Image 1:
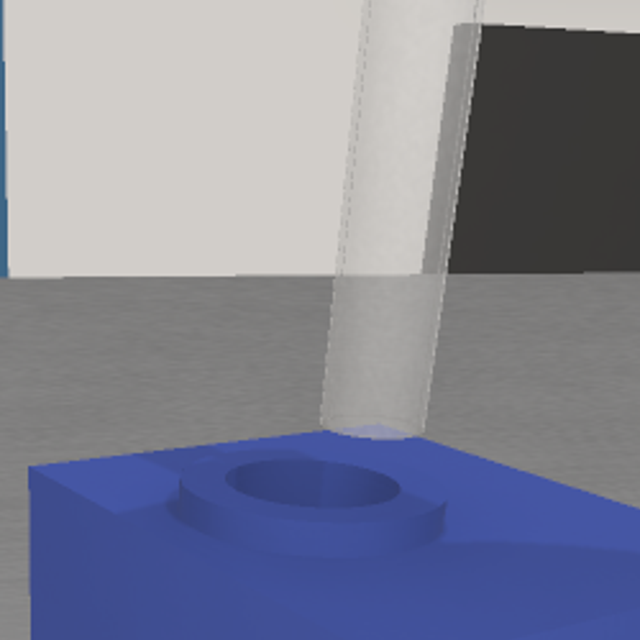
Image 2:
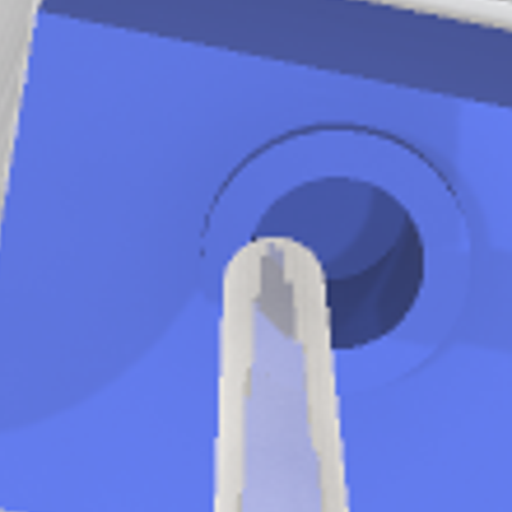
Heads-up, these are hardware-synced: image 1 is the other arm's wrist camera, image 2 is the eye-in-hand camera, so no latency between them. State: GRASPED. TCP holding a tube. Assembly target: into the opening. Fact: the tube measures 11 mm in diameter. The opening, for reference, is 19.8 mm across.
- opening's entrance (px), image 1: (312, 482)
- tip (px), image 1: (371, 426)
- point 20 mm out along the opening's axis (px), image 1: (330, 295)
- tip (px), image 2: (274, 286)
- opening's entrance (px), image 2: (335, 264)
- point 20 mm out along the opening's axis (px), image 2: (342, 314)
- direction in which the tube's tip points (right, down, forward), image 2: [0.01, -0.39, 0.92]
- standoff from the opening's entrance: 7.6 mm
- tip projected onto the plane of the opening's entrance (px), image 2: (273, 268)
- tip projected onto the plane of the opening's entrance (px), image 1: (363, 495)
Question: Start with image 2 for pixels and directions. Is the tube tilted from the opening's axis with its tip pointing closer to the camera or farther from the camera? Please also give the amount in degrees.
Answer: 0°
